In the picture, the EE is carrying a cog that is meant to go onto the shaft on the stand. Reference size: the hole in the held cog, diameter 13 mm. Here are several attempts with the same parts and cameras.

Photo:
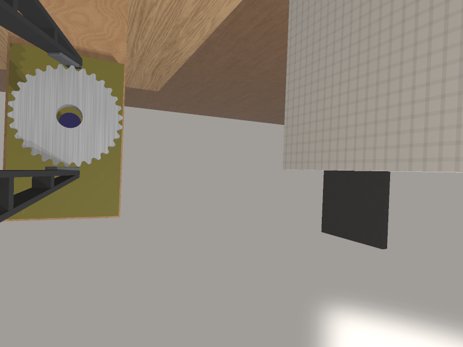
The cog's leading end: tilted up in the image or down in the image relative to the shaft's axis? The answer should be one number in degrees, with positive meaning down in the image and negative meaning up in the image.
0.0
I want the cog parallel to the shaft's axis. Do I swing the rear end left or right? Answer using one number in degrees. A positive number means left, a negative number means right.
0.0
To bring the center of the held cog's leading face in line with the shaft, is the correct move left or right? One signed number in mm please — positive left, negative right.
-0.5
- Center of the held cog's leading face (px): (69, 118)
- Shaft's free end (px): (70, 122)
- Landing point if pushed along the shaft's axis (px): (69, 120)

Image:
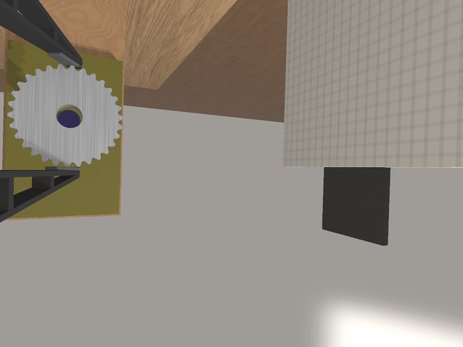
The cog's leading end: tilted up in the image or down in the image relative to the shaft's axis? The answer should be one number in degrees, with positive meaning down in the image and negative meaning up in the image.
0.0
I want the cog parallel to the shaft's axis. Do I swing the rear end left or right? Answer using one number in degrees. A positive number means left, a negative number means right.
0.0
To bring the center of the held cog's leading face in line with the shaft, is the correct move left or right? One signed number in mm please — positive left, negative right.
0.0
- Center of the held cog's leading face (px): (69, 118)
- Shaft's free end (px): (69, 120)
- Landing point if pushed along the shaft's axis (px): (69, 120)

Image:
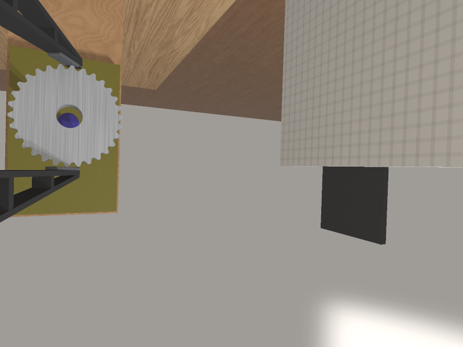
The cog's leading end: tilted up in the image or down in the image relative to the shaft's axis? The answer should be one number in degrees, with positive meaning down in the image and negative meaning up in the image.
0.2
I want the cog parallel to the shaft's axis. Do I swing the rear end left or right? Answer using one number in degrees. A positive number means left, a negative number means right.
0.0
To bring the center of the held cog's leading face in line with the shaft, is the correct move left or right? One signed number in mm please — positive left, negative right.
0.1
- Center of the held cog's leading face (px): (69, 118)
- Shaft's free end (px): (68, 122)
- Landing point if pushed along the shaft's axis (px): (68, 122)

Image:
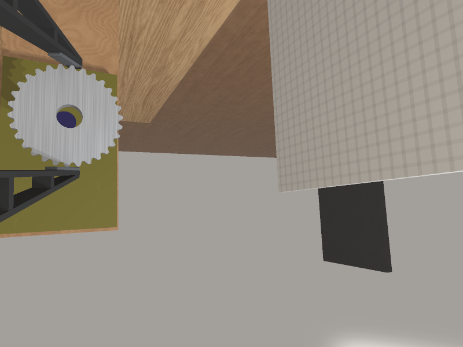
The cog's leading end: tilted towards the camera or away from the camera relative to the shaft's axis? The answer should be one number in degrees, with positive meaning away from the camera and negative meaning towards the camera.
8.4
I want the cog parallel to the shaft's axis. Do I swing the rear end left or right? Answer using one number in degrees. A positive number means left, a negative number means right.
-0.2
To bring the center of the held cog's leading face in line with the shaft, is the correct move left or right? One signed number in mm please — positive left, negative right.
2.1
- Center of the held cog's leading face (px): (69, 118)
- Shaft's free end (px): (64, 121)
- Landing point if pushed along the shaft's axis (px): (68, 121)

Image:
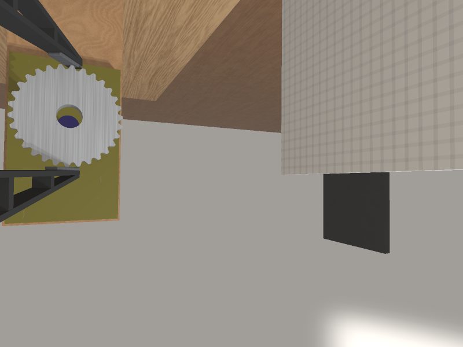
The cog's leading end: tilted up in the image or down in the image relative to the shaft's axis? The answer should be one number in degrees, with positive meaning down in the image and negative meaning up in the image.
-2.4
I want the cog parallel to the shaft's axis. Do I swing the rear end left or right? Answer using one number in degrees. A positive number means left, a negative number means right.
0.0
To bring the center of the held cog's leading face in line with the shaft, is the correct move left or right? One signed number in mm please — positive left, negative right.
0.3
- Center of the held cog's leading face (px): (69, 118)
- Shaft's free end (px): (68, 125)
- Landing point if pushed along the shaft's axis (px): (68, 122)

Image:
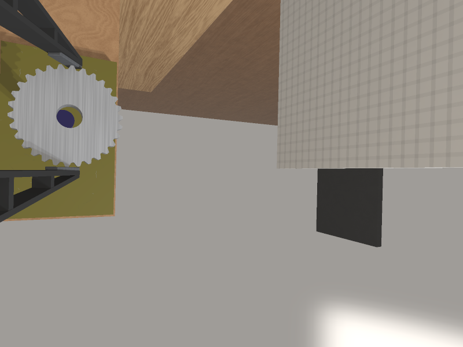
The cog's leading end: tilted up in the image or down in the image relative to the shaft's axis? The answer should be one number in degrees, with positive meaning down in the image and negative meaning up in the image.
-0.7
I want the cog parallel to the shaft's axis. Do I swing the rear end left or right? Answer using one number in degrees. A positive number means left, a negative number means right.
-1.1
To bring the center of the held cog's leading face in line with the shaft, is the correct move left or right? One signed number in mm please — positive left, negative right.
2.8
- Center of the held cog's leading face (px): (69, 118)
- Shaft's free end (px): (63, 119)
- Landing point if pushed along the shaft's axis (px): (68, 120)

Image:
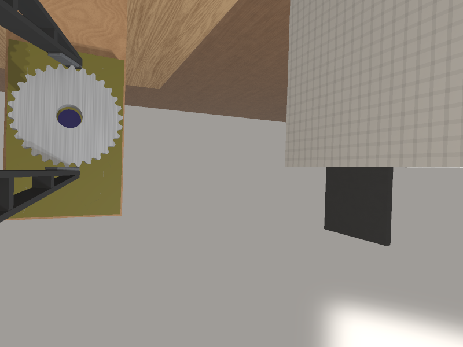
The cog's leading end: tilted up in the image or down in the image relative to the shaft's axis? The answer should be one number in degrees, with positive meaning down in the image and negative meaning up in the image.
0.1
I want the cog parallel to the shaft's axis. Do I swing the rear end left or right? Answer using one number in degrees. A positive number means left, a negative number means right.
0.4
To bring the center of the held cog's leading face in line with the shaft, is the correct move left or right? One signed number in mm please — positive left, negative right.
-0.3
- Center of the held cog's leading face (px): (69, 118)
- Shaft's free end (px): (69, 119)
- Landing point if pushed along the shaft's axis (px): (69, 119)

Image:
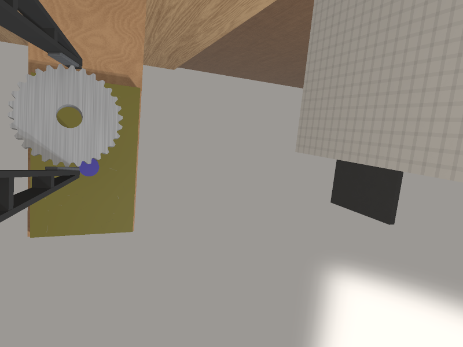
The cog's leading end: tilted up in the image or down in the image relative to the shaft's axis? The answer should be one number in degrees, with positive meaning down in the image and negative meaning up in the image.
8.1
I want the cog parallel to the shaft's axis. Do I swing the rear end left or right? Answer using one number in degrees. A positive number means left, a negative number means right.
3.0
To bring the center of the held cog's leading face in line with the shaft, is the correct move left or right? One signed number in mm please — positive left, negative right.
-8.2
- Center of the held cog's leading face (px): (69, 118)
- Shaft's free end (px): (88, 167)
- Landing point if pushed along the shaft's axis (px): (69, 118)
